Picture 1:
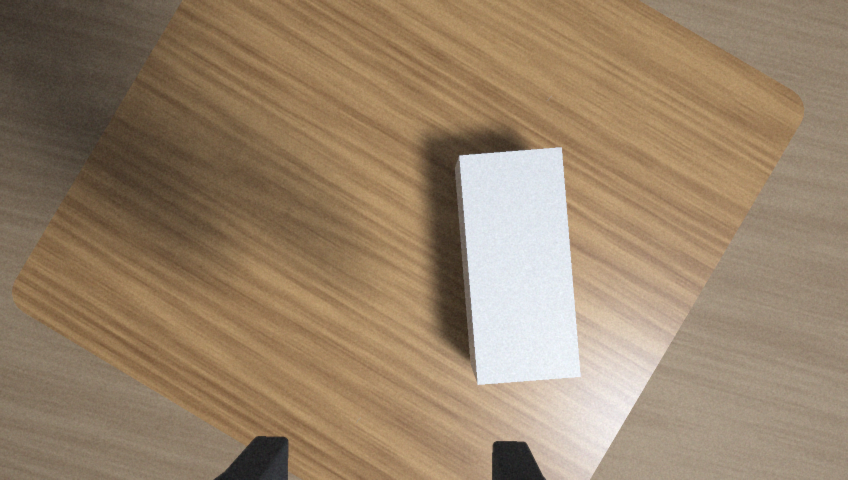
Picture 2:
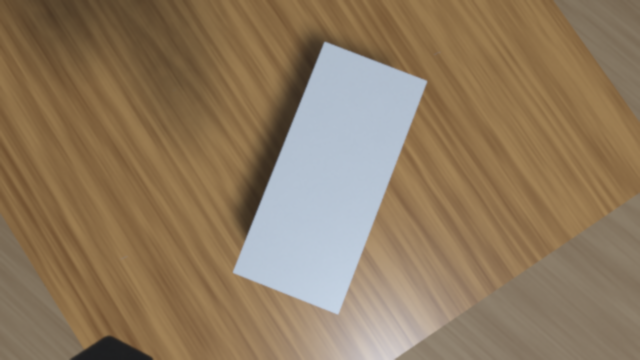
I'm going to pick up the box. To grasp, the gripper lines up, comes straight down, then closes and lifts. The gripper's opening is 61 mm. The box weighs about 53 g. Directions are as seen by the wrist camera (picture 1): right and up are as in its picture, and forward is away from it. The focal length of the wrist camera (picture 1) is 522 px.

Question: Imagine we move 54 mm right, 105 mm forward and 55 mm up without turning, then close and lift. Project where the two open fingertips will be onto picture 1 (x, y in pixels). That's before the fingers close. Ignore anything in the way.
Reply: [450, 264] and [572, 266]

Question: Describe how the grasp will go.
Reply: It's held firmly, and lifts cleanly.
